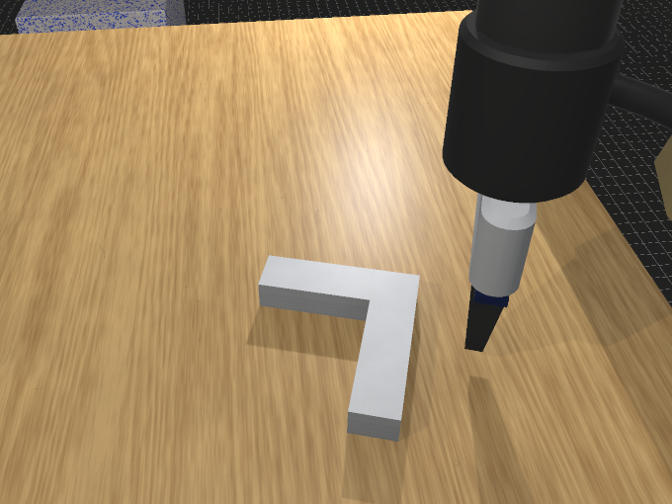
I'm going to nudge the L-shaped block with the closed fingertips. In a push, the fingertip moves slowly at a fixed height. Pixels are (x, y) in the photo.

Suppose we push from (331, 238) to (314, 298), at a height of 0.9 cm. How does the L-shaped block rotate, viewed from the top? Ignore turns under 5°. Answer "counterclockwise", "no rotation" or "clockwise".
counterclockwise
